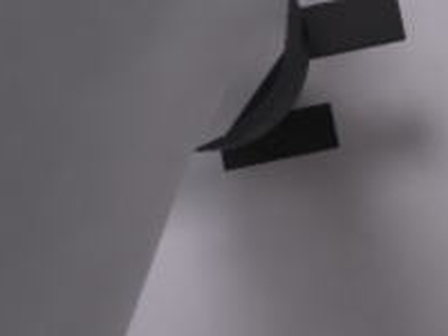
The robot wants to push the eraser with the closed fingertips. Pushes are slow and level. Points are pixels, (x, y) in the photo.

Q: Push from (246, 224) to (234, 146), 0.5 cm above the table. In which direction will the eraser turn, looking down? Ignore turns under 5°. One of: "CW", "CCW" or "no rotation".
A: CW

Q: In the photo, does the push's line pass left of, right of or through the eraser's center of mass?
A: Left of it

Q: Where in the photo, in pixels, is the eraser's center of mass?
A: (278, 136)

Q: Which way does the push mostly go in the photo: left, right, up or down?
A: up
